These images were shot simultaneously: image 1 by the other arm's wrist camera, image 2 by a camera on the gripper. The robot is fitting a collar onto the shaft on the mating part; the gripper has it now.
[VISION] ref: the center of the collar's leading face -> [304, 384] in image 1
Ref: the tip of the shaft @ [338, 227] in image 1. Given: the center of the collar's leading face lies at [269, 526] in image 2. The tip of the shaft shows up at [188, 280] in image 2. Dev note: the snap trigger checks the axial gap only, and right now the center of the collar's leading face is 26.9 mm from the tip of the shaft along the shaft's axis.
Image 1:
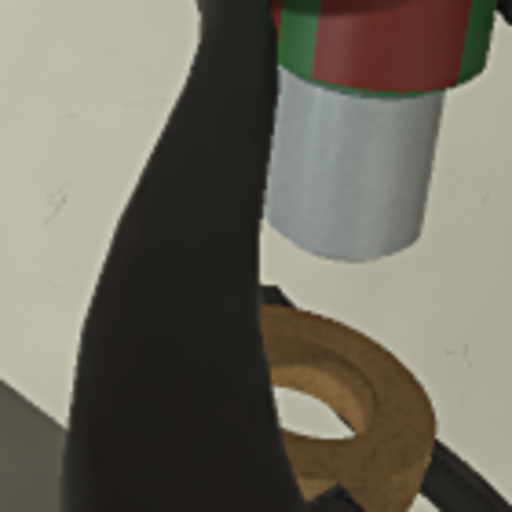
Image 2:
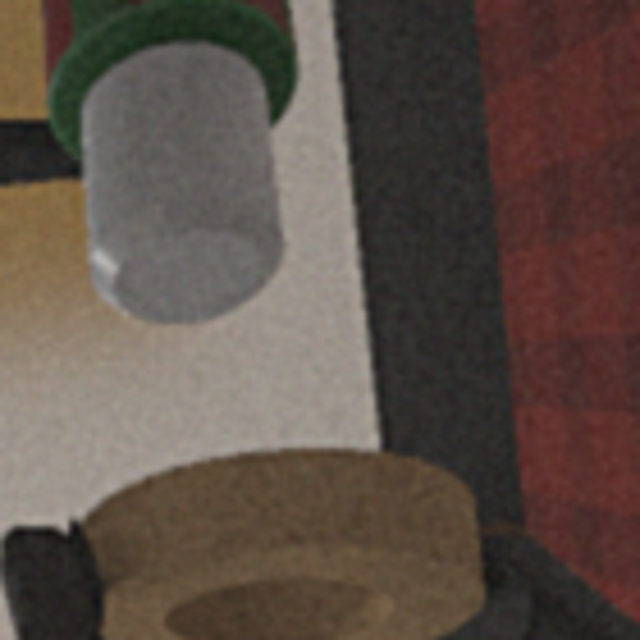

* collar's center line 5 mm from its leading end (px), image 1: [295, 415]
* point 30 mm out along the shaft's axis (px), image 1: [308, 432]
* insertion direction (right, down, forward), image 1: [0.04, -0.93, -0.37]
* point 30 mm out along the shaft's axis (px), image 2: [213, 557]
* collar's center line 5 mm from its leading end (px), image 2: [273, 579]
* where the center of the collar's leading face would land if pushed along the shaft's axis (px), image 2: [242, 279]
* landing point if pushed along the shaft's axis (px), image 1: [329, 203]

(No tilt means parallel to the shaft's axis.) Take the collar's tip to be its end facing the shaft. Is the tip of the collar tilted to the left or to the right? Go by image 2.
The tip is tilted to the right.

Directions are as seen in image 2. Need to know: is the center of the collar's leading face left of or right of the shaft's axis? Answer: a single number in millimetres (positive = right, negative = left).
+5.0

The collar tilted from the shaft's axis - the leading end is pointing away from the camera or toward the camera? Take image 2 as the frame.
toward

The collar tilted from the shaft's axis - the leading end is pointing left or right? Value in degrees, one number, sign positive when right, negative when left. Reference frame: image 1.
+7
